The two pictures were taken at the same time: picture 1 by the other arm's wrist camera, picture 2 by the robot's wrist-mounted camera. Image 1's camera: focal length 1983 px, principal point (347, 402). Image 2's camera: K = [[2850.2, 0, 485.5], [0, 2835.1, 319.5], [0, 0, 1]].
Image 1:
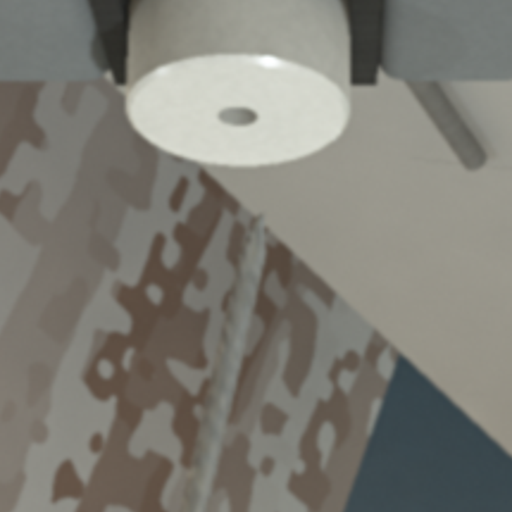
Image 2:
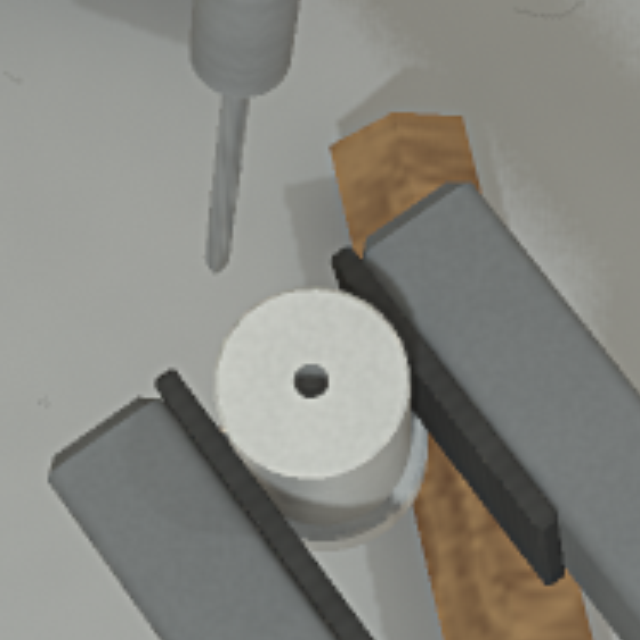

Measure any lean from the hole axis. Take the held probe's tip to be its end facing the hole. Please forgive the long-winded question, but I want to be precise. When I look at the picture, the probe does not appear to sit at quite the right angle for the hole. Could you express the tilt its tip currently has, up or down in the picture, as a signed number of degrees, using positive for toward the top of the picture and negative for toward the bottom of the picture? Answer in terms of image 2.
-10°

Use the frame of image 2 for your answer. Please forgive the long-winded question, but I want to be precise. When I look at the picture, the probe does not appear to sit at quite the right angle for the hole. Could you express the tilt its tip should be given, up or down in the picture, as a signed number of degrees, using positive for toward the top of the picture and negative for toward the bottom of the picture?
+10°

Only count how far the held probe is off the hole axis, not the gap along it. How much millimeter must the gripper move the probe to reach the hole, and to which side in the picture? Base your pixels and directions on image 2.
8.3 mm to the right

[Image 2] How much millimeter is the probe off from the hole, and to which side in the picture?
8.3 mm to the left

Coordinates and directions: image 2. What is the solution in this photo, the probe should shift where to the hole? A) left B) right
B

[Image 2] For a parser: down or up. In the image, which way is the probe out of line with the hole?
up

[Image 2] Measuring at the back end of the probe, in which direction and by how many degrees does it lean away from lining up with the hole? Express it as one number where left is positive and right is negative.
-7°

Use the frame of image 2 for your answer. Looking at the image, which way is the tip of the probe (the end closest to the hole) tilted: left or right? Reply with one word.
left

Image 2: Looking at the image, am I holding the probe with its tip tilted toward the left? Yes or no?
Yes
